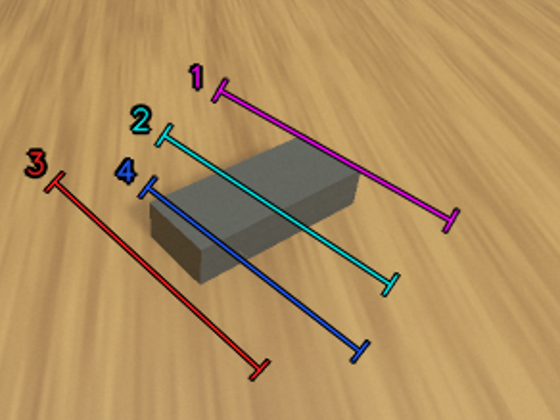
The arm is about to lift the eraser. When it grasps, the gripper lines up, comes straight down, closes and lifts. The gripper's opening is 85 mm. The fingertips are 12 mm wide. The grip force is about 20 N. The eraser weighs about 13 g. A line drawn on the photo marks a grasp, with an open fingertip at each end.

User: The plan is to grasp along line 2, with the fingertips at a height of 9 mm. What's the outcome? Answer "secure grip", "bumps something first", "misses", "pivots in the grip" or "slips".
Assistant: secure grip
